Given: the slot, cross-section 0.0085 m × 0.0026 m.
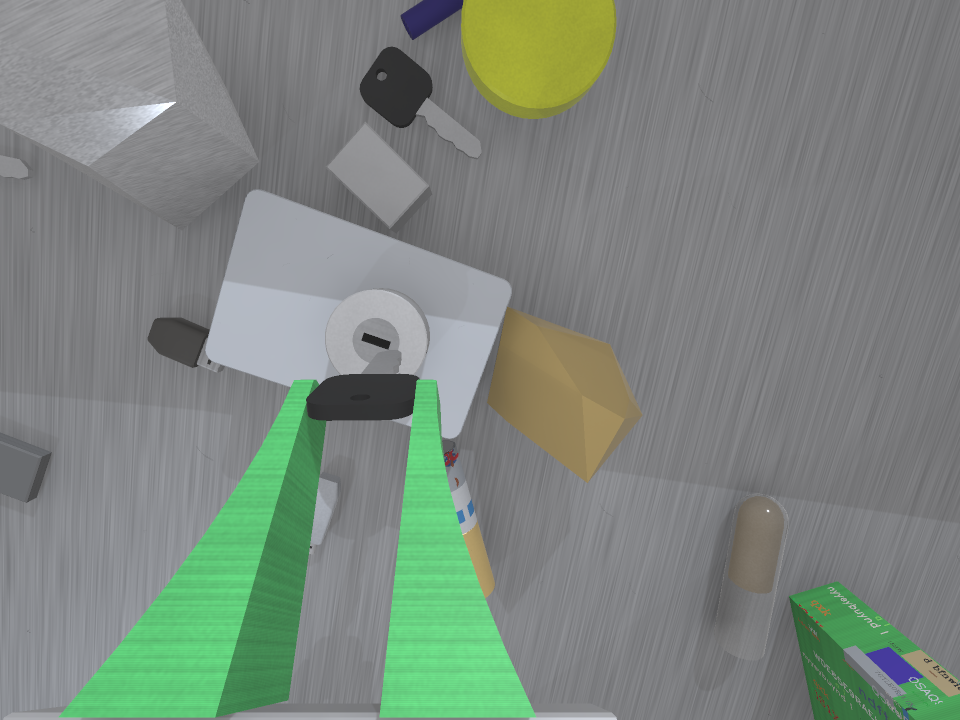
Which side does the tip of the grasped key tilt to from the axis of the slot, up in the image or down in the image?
up
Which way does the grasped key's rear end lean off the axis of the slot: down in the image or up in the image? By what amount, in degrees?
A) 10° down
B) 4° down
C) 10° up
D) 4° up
B
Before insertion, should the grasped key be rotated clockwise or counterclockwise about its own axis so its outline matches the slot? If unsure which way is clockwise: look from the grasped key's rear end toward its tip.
clockwise
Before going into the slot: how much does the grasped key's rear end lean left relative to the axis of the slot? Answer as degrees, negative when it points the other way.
+1
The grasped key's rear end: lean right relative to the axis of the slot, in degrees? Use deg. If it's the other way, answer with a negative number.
-1
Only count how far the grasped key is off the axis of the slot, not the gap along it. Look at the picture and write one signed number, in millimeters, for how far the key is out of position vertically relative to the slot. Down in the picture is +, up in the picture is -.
+2.9 mm
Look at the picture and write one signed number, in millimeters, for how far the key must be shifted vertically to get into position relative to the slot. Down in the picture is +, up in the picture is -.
-2.9 mm
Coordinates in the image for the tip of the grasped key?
(393, 353)
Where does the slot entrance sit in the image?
(376, 341)
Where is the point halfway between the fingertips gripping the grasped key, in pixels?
(371, 389)
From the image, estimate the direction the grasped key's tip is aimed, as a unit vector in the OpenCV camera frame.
[-0.03, -0.25, 0.97]
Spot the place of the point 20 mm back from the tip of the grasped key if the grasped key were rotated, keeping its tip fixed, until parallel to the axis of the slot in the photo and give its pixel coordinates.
(383, 367)
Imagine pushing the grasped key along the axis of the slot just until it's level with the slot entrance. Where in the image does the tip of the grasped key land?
(396, 350)
